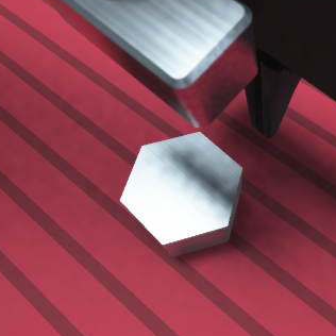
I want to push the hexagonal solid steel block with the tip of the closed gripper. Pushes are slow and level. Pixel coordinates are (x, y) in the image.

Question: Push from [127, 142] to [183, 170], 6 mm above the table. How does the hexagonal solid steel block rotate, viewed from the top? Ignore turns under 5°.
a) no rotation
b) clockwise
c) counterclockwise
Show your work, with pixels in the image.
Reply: In the image, it goes mostly right.
The center of mass is at [186, 194]. Projected to the push's height, it's at [188, 201].
The push's line passes above the center of mass.
Pushing right, above the center of mass, turns it clockwise.
Answer: b
